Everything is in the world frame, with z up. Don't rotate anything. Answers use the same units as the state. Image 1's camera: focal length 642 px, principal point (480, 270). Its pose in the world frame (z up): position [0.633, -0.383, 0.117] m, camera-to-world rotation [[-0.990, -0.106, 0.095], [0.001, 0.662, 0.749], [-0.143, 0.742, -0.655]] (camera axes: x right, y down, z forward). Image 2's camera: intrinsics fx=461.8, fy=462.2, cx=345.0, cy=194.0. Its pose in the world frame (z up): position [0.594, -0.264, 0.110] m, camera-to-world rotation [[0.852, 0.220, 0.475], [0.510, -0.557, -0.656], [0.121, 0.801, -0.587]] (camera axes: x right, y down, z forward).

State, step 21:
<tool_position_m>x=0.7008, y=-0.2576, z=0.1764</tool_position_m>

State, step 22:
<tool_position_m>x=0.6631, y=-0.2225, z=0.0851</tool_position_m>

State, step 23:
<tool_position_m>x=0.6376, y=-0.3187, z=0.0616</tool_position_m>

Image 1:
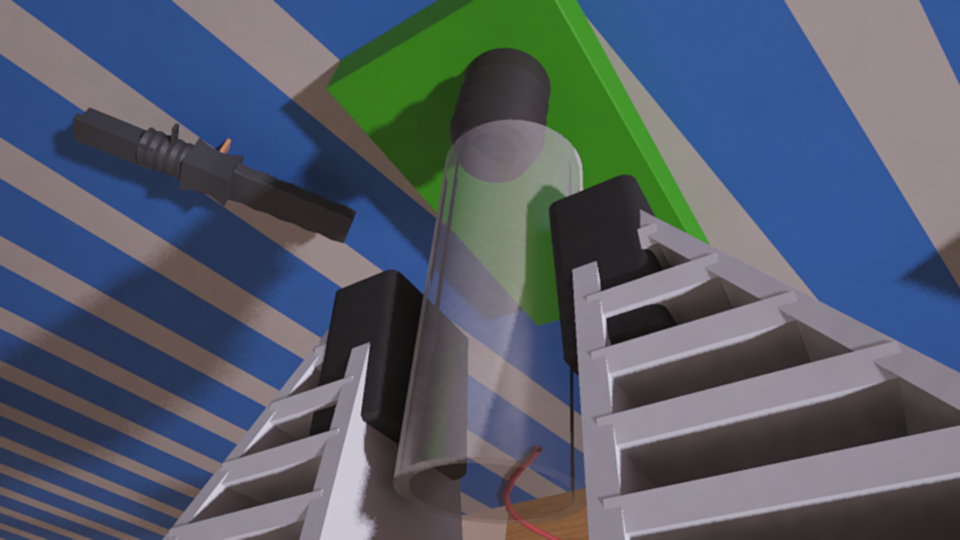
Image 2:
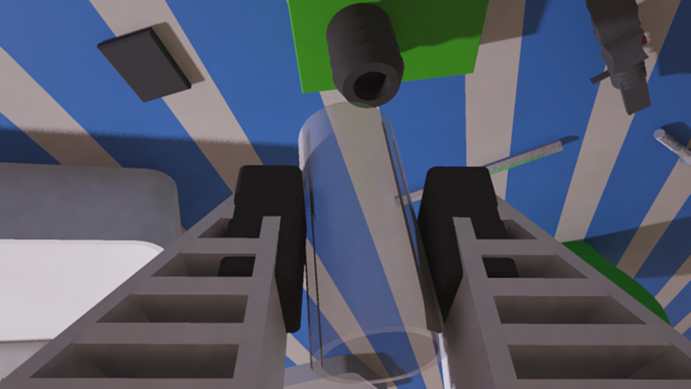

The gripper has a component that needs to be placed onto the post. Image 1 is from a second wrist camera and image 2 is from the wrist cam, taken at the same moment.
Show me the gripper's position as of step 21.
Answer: x=0.7008, y=-0.2576, z=0.1764
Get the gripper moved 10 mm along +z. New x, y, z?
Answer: x=0.6376, y=-0.3187, z=0.0716
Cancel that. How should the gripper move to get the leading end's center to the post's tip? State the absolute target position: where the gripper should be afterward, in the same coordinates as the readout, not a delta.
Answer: x=0.6421, y=-0.3123, z=0.0494
